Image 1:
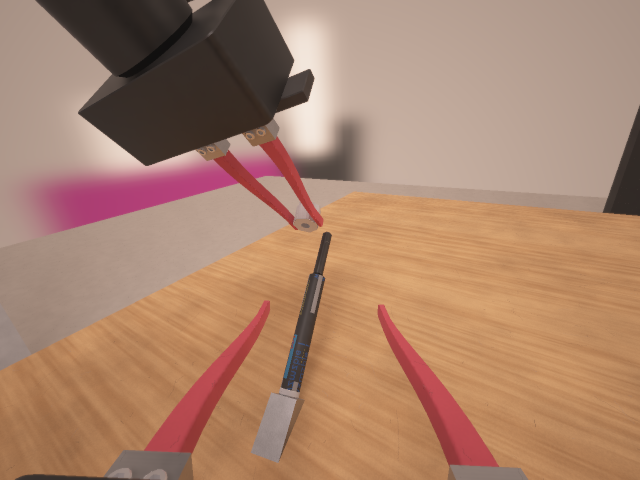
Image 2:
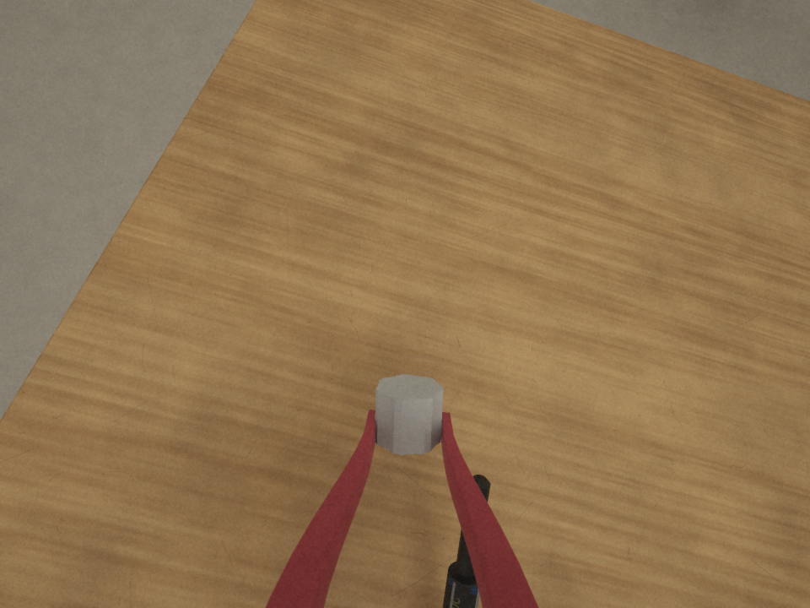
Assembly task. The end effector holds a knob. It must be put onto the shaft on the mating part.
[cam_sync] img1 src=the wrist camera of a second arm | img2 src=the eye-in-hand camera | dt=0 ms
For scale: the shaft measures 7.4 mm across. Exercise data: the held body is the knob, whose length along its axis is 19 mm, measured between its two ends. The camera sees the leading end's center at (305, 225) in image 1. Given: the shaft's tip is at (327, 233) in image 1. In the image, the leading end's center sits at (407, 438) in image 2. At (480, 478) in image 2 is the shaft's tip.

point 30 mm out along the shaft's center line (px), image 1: (335, 202)
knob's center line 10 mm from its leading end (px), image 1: (307, 216)
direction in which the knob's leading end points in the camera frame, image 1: [-0.16, 0.86, -0.49]
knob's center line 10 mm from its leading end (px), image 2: (408, 410)
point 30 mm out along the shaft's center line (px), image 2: (493, 394)
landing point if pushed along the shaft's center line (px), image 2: (404, 465)
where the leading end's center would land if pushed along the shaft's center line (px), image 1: (302, 235)

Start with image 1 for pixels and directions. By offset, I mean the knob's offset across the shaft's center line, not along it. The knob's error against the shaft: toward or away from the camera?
Away

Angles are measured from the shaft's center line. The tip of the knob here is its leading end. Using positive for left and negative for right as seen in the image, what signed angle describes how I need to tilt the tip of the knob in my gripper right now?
3°

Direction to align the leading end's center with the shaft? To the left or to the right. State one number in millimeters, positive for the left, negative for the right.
-19.4

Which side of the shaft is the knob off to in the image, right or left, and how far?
Left, 19.4 mm

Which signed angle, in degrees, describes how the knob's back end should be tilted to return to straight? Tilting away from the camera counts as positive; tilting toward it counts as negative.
-3°

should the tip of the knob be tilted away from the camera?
yes

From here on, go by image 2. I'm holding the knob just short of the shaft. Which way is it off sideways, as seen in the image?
Left.

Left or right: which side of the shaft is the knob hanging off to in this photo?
left
